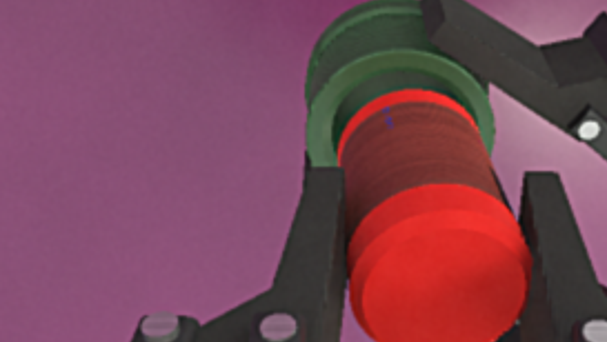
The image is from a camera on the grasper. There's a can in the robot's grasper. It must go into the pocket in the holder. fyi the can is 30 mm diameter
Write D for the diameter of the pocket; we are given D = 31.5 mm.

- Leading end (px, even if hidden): (408, 151)
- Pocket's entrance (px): (400, 139)
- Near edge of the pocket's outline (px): (395, 75)
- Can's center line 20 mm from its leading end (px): (421, 201)
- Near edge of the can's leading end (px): (404, 95)
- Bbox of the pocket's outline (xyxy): [330, 75, 469, 196]
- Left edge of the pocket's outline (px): (331, 145)
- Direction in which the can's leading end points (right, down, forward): [-0.12, -0.52, 0.85]
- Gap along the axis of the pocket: 11.6 mm
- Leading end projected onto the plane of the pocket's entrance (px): (406, 125)
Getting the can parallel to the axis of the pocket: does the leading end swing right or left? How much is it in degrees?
4.1 deg right
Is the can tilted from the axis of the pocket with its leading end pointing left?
Yes
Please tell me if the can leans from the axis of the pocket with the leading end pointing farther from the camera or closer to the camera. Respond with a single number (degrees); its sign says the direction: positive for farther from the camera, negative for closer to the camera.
2.0
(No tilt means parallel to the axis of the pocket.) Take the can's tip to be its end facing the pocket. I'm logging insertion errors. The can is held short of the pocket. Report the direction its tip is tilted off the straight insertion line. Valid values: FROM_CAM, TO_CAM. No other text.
FROM_CAM
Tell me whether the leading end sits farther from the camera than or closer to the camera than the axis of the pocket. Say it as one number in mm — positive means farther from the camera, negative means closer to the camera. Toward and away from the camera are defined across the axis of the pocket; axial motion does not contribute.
-3.5
